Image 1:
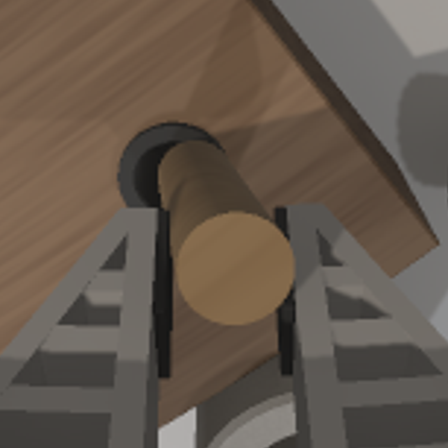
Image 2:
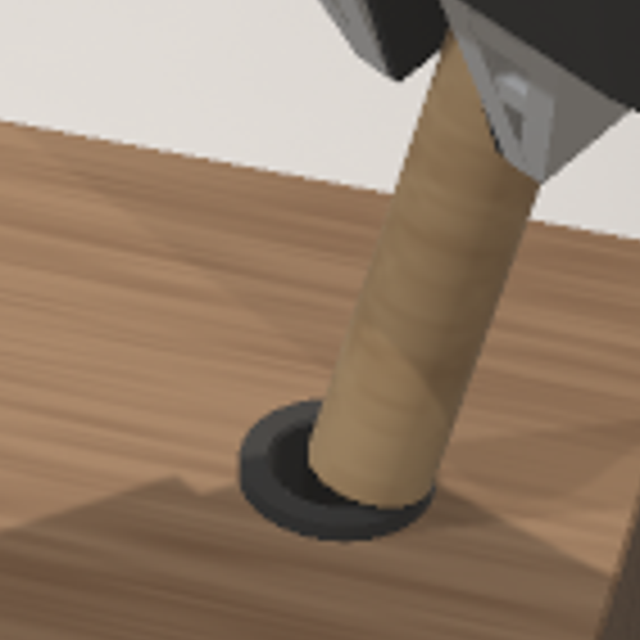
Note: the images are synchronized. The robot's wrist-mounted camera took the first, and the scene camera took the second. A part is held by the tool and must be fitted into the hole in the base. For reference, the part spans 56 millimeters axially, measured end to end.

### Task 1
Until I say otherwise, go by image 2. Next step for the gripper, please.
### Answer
Tilt the part's tail end 11° left and 4° to the near side, pivoting on its tip. Shift the part 2.6 mm left and 1.7 mm to the far side. Then slide it straight in.
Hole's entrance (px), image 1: (174, 179)
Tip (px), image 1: (195, 176)
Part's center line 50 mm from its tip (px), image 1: (228, 253)
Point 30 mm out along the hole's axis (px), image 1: (165, 265)
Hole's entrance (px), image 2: (337, 460)
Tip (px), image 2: (370, 465)
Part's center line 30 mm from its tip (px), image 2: (474, 165)
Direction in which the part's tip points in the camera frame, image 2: [-0.16, 0.79, 0.60]
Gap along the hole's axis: 1.2 mm
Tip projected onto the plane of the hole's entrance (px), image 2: (369, 477)
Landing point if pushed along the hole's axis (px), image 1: (195, 174)
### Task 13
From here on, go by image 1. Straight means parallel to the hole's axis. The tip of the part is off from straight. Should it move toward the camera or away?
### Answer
toward
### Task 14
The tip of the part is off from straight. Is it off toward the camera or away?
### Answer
away
